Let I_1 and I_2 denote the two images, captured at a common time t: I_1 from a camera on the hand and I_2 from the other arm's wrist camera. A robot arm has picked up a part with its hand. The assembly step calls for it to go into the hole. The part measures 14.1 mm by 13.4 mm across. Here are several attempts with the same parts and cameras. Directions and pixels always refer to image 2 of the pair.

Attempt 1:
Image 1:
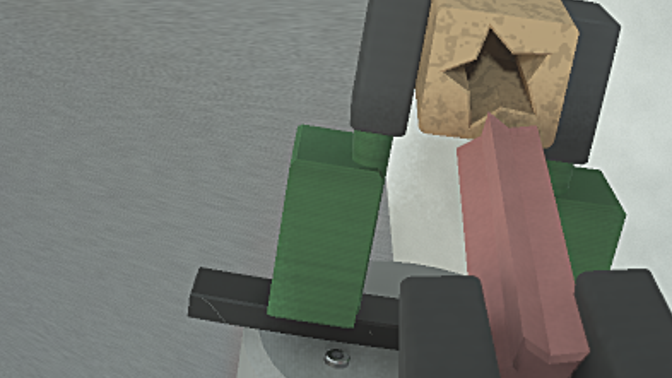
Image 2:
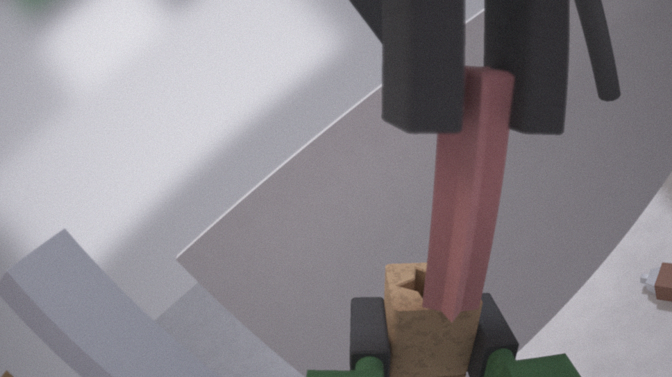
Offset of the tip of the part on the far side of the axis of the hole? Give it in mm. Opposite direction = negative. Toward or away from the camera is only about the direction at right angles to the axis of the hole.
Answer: -10
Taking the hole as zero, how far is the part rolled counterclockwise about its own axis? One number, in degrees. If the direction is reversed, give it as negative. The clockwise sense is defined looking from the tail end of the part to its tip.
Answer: +8.4
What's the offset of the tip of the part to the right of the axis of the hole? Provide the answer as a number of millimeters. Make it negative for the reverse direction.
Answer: +5
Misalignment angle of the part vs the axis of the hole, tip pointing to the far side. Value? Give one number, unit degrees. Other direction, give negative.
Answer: +4.3
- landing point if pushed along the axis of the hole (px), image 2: (449, 308)
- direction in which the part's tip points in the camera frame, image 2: [0.02, 0.90, 0.44]
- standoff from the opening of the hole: 1 mm

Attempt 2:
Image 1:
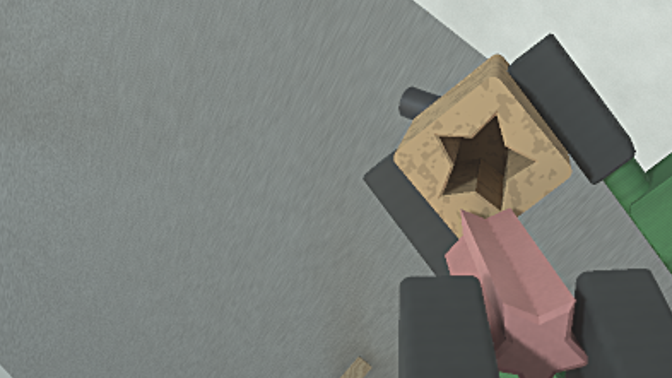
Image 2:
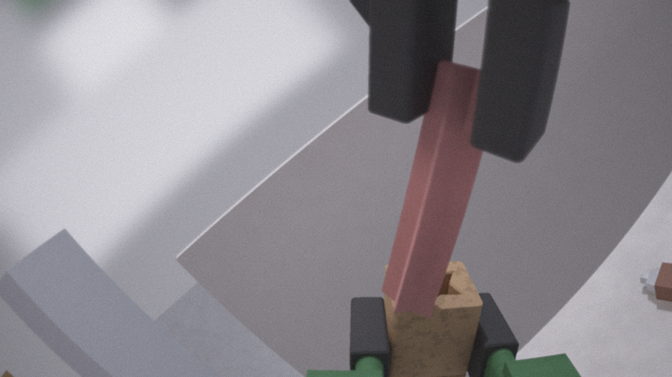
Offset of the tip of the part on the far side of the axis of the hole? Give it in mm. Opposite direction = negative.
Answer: -12
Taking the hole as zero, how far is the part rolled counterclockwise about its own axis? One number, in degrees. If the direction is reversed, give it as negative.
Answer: -21.3
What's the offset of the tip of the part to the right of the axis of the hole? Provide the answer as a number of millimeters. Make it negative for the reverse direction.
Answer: -5
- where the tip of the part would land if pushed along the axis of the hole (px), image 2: (408, 308)
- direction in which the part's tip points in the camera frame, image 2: [-0.17, 0.91, 0.39]
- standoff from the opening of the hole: 2 mm

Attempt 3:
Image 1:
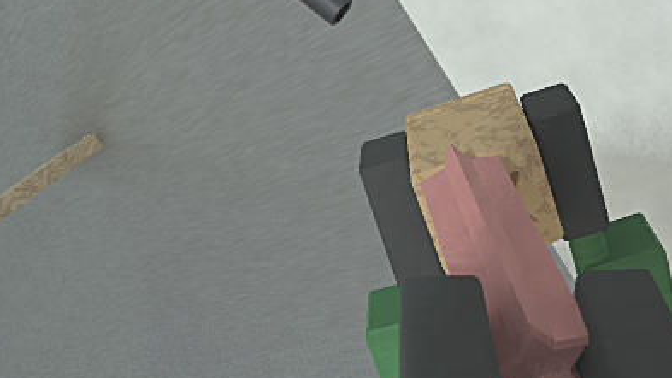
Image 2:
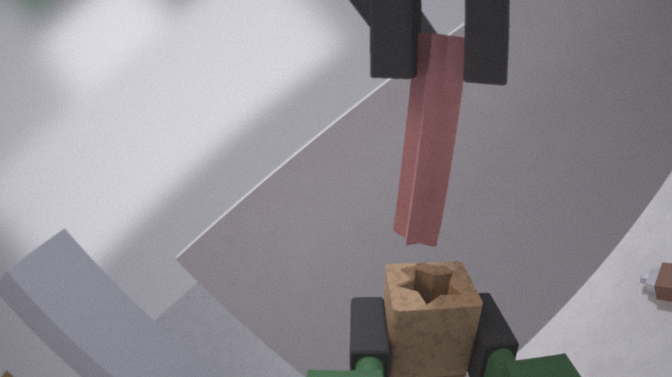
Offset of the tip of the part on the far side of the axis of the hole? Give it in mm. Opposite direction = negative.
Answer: +11
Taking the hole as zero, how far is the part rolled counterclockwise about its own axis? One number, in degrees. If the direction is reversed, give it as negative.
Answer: -19.0
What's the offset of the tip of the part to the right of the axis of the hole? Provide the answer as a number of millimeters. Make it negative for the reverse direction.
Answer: -5
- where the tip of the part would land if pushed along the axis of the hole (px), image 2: (415, 262)
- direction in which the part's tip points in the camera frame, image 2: [-0.07, 0.92, 0.38]
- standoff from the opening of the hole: 8 mm

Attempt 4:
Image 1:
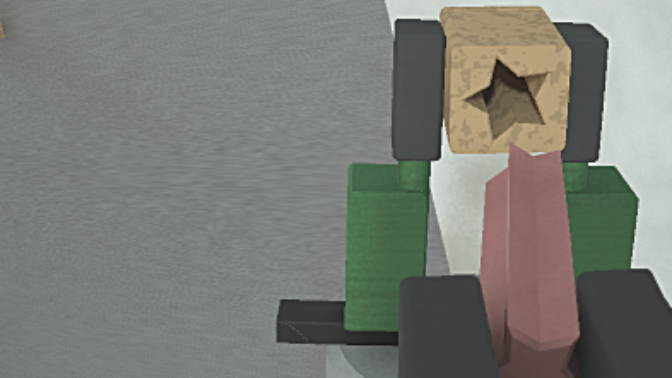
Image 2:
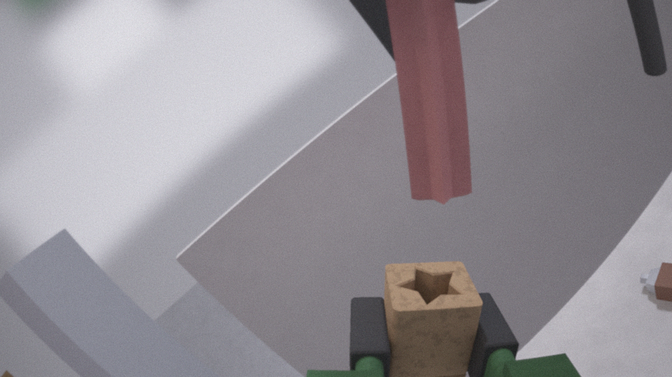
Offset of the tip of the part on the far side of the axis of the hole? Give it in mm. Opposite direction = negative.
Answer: -3
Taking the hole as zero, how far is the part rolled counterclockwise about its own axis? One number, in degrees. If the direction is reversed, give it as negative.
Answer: +10.2
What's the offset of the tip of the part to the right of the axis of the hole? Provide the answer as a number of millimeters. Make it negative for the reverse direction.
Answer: 0
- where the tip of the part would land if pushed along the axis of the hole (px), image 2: (431, 290)
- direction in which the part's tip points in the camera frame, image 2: [0.15, 0.92, 0.37]
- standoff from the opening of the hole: 27 mm

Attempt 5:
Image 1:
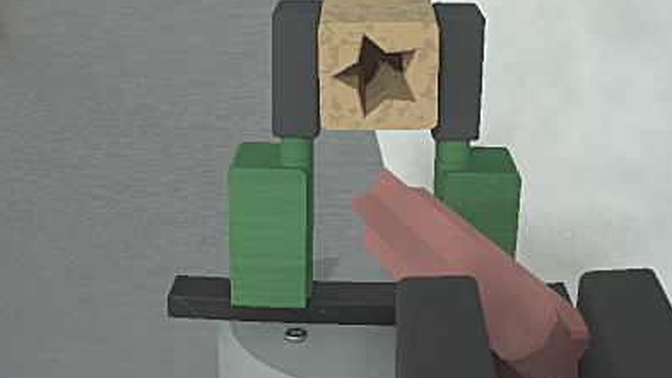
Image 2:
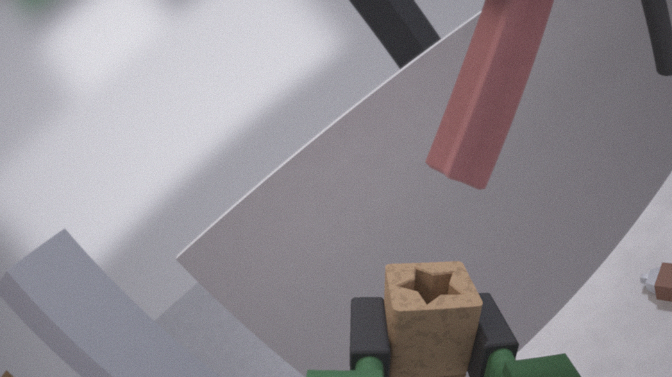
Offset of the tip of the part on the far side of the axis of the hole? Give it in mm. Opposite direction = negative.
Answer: -11
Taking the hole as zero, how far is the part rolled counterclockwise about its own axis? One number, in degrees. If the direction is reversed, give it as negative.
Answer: -16.4
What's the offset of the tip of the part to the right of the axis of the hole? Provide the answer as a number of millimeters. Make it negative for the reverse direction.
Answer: +3
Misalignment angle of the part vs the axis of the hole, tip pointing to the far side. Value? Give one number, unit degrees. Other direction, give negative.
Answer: -11.1
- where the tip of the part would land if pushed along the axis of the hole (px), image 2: (441, 308)
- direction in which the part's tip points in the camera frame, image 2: [-0.33, 0.91, 0.26]
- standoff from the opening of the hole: 34 mm

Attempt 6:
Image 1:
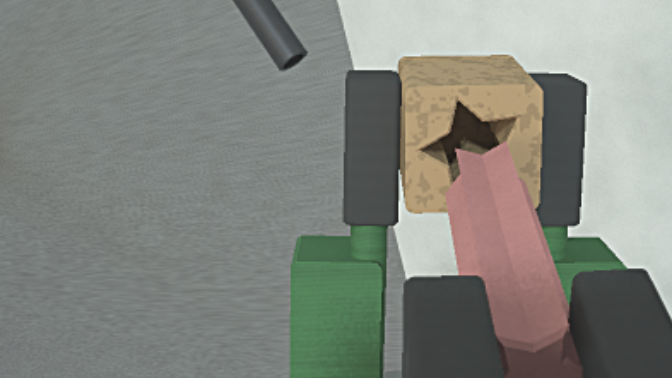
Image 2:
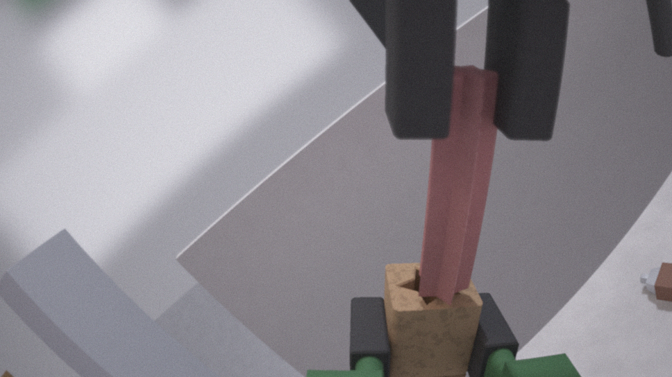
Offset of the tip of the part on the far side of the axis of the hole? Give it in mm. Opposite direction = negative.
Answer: -4
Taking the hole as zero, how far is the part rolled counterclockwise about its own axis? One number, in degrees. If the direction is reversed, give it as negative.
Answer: +25.7
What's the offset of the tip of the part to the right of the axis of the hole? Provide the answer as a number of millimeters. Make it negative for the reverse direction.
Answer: +3
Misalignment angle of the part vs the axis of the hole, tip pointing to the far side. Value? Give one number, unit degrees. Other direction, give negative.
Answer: +8.0
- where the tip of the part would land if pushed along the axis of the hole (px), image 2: (440, 292)
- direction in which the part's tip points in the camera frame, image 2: [0.02, 0.87, 0.50]
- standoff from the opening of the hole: 1 mm
